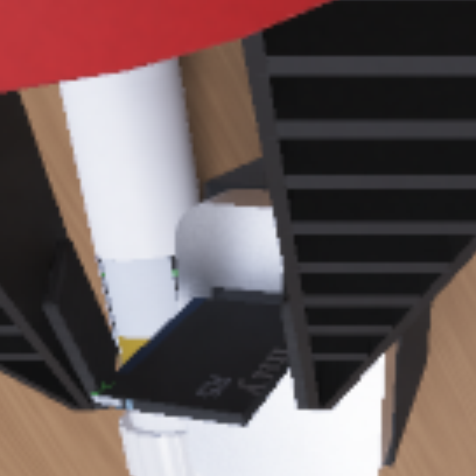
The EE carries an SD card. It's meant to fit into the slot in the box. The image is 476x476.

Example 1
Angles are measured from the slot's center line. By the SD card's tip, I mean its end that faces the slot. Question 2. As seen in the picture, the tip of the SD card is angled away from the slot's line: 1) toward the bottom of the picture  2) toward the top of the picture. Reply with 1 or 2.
2
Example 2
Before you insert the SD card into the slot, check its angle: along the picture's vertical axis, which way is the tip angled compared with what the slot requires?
Up
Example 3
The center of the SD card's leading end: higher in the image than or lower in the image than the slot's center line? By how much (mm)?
Lower, 0.6 mm
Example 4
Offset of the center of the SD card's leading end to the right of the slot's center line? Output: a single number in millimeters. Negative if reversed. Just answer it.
-2.7
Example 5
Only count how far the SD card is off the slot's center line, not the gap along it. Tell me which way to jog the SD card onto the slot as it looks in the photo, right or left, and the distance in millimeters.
Right, 2.7 millimeters
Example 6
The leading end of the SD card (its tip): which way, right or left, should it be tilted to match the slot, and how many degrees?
Left, 9°
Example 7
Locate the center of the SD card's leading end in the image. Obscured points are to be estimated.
[259, 308]
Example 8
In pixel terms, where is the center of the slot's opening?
[280, 300]
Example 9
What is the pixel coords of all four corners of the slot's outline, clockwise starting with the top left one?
[210, 286], [351, 299], [350, 313], [211, 301]
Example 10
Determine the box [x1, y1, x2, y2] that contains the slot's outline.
[210, 286, 351, 313]
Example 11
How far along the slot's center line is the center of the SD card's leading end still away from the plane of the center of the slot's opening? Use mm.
3.2 mm
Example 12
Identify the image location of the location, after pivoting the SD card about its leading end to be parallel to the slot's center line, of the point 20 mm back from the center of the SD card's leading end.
[222, 345]
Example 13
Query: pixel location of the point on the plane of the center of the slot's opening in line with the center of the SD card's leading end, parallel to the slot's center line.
[265, 303]
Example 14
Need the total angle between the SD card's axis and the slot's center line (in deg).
14°
